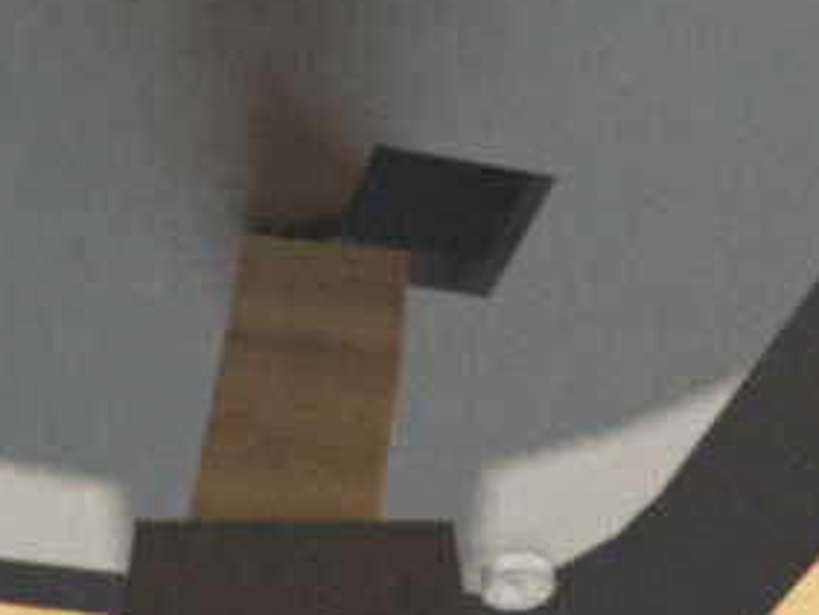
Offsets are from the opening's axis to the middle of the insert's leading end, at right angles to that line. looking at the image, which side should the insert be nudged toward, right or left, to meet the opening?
right
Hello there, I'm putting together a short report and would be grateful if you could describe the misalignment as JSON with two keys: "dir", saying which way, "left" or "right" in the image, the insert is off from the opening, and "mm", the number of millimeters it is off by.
{"dir": "left", "mm": 6.1}
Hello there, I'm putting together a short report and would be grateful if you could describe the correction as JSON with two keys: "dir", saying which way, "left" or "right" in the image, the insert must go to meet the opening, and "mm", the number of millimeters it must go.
{"dir": "right", "mm": 6.1}
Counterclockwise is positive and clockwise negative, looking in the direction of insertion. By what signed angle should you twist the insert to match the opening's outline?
-16.6°
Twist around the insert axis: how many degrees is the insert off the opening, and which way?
16.6°, counterclockwise
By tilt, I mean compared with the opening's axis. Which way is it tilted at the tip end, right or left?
right
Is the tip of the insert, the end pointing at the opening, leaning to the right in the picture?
Yes
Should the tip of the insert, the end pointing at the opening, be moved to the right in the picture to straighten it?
No
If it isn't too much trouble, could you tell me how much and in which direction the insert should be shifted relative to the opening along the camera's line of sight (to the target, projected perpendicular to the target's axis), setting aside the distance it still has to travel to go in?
3.6 mm toward the camera
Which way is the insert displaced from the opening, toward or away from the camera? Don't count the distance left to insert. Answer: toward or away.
away
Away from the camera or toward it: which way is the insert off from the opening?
away
